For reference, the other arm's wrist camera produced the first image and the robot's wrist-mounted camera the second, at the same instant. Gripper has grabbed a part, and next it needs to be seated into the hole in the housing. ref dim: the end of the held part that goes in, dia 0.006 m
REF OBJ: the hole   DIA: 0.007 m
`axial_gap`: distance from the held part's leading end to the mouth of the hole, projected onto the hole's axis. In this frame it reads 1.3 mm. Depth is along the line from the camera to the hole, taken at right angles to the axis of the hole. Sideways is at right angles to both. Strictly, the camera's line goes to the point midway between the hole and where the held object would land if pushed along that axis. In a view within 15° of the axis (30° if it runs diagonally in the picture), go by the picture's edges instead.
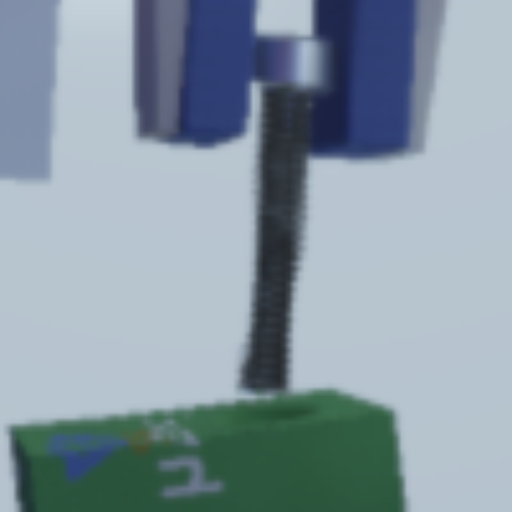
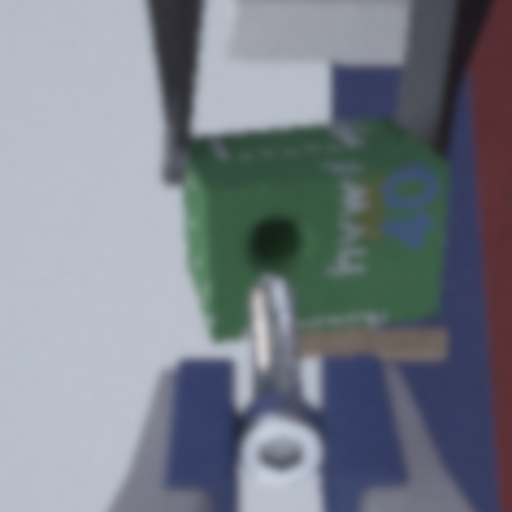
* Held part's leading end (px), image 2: [272, 295]
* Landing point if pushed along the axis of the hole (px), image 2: [269, 291]
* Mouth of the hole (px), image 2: [279, 245]

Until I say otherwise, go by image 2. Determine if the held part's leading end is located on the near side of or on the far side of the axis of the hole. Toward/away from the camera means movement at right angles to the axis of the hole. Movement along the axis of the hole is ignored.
Far side

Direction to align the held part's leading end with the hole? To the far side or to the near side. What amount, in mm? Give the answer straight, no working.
5.3 mm to the near side
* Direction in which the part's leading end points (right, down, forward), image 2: [0.03, -0.54, 0.84]

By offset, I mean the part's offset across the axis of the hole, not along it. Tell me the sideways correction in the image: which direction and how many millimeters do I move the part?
Right, 3.9 mm

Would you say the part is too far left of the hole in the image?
Yes
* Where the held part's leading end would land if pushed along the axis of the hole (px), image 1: [267, 405]
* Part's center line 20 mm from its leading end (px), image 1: [280, 190]
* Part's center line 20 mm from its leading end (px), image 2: [276, 375]
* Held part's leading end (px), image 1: [265, 392]
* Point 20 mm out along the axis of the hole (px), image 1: [244, 205]
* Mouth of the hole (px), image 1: [268, 414]

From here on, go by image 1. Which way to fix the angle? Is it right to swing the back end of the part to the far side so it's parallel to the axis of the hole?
No

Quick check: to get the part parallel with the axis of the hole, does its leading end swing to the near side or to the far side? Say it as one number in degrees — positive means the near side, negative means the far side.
-4

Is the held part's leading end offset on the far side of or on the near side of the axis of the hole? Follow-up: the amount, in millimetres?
6.6 mm to the far side

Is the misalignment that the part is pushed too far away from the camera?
Yes
